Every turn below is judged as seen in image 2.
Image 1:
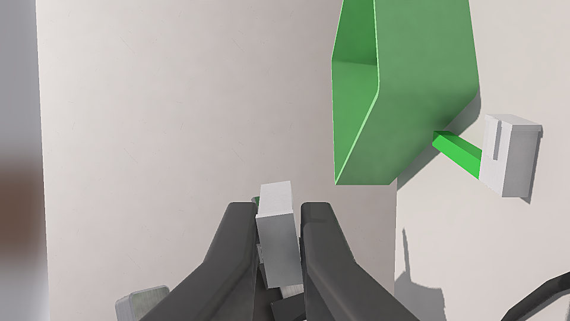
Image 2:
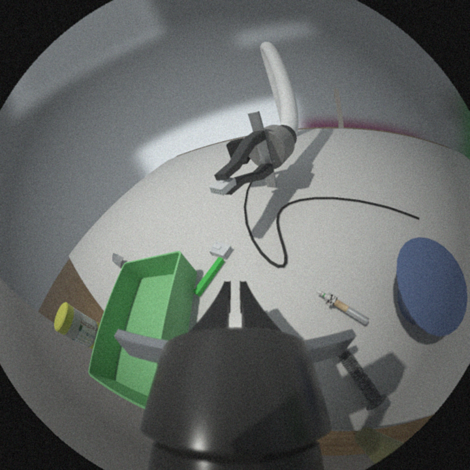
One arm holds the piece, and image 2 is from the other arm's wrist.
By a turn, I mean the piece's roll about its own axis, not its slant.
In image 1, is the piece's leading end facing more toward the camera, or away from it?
away

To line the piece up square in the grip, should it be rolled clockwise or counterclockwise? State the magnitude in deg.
counterclockwise, 8.5 deg
